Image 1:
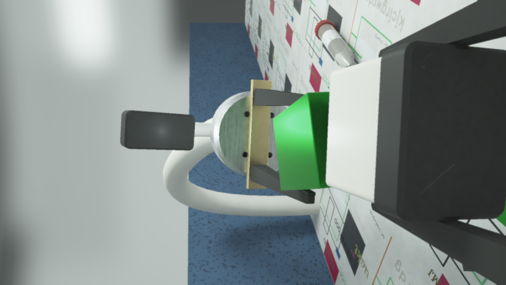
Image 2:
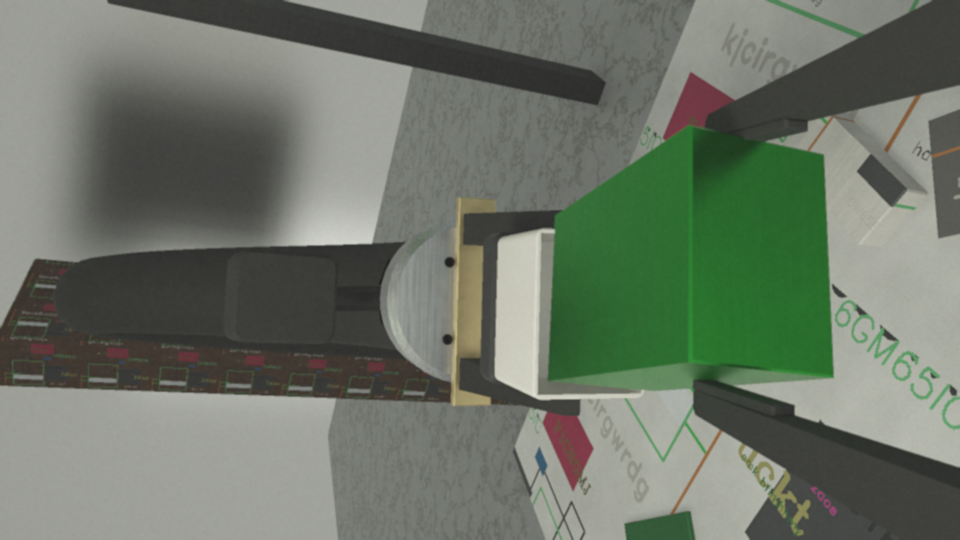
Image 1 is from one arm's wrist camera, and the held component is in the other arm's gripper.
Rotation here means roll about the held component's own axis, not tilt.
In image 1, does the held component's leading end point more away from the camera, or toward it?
Toward
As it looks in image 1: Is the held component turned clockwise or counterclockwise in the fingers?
Counterclockwise
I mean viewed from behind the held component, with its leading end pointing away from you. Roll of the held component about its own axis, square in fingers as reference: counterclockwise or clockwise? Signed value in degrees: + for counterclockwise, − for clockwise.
-6
